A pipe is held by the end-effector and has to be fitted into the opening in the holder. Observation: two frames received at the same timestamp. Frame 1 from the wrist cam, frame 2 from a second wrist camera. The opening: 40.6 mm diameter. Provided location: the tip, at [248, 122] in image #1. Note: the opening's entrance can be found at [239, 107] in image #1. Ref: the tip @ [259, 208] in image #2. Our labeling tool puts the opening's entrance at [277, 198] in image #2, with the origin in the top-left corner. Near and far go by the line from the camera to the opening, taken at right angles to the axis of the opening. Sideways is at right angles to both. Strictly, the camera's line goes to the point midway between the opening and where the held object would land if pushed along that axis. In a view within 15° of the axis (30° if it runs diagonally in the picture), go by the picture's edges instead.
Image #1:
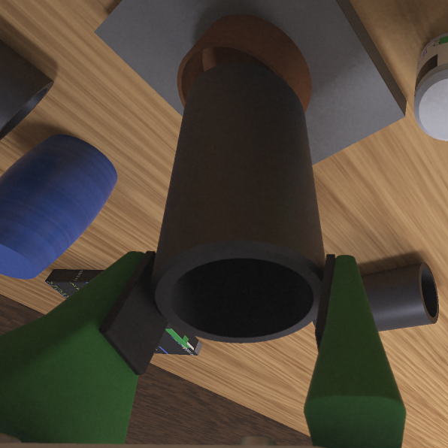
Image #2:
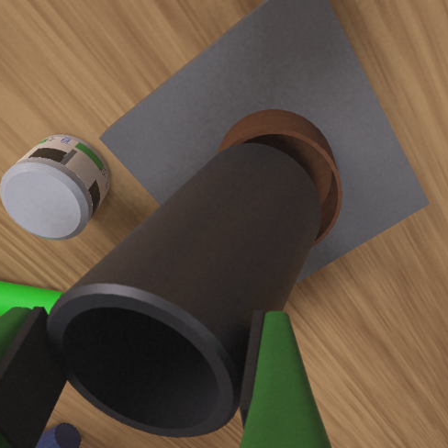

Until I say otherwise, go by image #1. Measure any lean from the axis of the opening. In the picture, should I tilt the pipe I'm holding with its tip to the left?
No
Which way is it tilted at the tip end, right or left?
left
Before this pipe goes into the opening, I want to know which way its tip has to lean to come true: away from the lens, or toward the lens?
Toward the lens
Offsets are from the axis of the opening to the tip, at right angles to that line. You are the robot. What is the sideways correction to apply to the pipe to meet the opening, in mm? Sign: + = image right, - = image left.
-4.6 mm
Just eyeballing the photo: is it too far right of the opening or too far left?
It's too far right.
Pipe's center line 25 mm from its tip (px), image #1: [247, 165]
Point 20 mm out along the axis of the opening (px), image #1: [221, 138]
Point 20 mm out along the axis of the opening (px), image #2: [278, 225]
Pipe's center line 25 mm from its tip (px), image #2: [233, 245]
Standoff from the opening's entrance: 8.6 mm
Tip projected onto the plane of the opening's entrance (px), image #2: [260, 197]
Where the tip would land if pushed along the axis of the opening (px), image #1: [255, 109]
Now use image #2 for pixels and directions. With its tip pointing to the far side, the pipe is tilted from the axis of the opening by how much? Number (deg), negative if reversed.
-1
